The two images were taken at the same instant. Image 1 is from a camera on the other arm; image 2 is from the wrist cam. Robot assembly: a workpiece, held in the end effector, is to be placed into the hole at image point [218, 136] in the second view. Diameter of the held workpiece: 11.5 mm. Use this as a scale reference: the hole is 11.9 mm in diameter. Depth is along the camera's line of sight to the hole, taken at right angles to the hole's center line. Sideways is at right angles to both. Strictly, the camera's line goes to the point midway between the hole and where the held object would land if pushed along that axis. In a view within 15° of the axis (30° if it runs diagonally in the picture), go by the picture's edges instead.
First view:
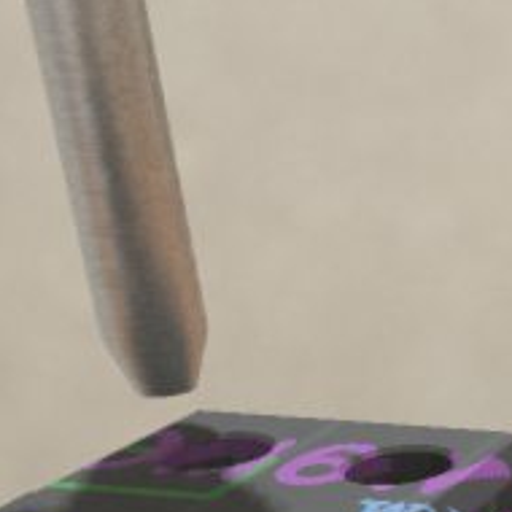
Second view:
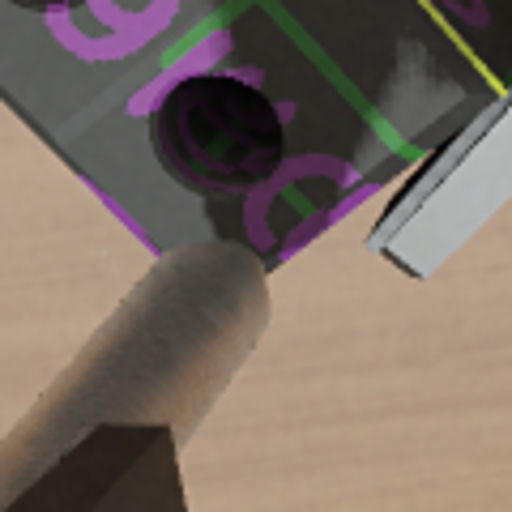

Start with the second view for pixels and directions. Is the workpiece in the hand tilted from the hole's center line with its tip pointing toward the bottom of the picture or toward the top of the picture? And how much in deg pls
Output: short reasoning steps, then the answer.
Tip at (229,272)
30 mm back along its center line: (125,407)
If it were straight, that would be at (125,407)
The difference has a component of 0.0 px toward the top of the picture
At about 10.92 px/mm, that's 0.0 / 10.92 = 0.0 mm
Its tail end leans asin(0.0 / 30) = 0° that way
Answer: 0 degrees

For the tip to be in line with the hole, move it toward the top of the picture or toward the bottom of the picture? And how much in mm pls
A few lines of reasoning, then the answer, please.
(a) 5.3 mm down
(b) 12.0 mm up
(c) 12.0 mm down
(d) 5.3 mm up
Tip at (229,272), hole at (218,136)
Gap along the axis ≈ 4.7 mm
Pushed straight in, it lands at (244,254)
Its miss has a component of 119.8 px toward the bottom of the picture
Scale that way ≈ 9.96 px/mm
Offset = 119.8 / 9.96 = 12.0 mm
Answer: b

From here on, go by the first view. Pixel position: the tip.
(166,389)

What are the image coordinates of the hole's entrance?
(215,450)

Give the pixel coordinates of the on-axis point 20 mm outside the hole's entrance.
(182,280)

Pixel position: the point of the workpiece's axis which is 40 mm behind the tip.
(93,38)

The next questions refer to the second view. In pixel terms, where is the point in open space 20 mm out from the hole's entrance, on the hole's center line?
(150,211)

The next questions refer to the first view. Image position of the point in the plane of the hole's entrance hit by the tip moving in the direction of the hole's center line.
(174,426)

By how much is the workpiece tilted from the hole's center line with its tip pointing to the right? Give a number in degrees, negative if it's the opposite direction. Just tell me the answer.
0
